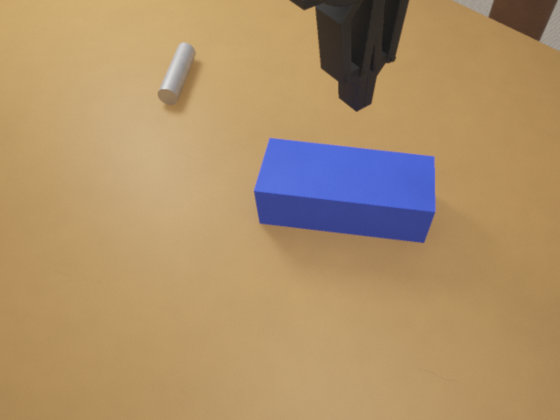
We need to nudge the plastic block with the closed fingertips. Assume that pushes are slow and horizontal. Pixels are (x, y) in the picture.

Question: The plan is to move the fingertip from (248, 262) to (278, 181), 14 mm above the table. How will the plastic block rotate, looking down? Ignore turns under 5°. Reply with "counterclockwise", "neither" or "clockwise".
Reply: clockwise
